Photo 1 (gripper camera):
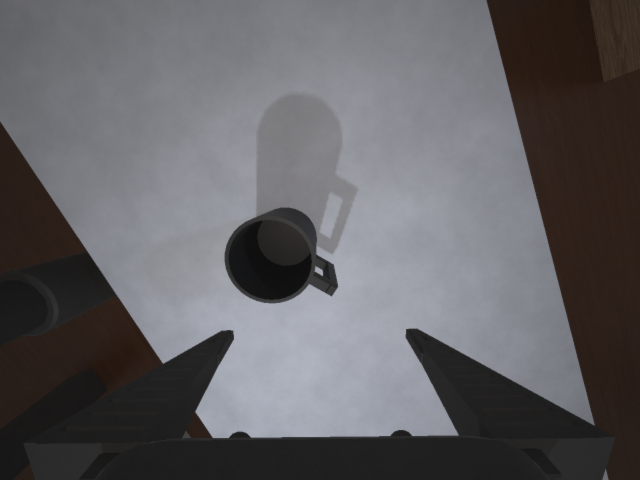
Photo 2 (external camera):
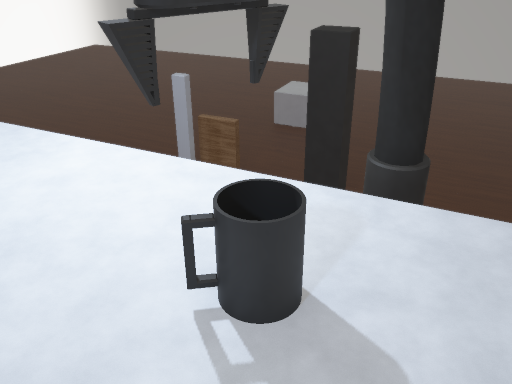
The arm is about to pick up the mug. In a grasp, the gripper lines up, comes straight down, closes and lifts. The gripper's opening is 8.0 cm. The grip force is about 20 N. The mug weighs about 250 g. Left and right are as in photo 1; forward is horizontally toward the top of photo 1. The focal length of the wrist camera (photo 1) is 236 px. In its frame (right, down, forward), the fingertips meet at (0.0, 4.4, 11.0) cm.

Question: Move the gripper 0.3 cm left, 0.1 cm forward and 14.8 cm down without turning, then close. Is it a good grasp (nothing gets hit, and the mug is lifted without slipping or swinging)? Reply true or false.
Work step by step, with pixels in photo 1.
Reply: Open fingertips: (279, 252) and (354, 251)
Their height above the table: 5.3 cm
Way in: clear.
The fingers overlap it by 5.0 cm from their tips.
Width at the pads: 0.3 cm
Once gripped, the pads press on it head-on.
Weight: about 250 g
Center of mass: (285, 248), 3.2 cm horizontally from the middle of where it's gripped
The pads can hold that.
Answer: true

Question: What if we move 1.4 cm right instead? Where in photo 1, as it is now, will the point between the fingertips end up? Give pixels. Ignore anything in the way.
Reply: (350, 333)

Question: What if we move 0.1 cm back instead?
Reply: (319, 334)
